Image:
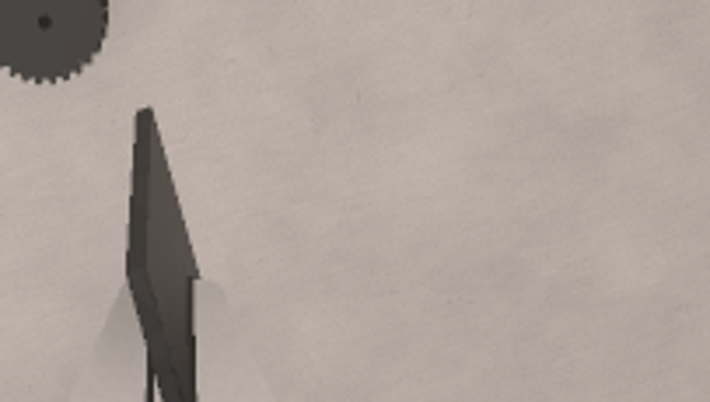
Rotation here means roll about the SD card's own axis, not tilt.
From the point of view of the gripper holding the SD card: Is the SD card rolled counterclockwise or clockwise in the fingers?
Counterclockwise
